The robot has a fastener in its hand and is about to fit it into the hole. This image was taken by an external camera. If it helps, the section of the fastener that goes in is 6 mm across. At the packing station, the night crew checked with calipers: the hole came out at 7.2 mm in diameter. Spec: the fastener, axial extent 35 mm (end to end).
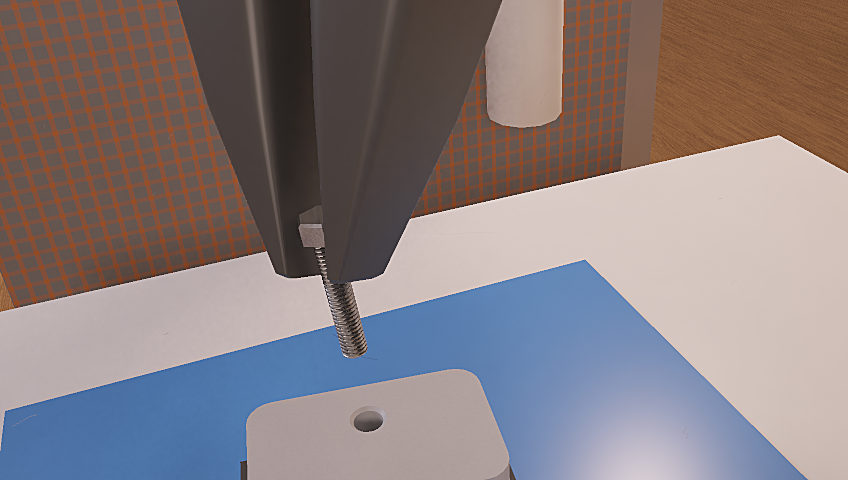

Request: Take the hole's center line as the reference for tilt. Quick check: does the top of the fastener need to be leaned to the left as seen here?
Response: No.
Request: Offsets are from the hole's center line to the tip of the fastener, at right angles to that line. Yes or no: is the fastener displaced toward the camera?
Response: Yes
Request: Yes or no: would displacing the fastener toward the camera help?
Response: No
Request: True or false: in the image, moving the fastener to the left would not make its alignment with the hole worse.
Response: False
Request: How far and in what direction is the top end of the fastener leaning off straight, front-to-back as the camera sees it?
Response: 3.9° away from the camera
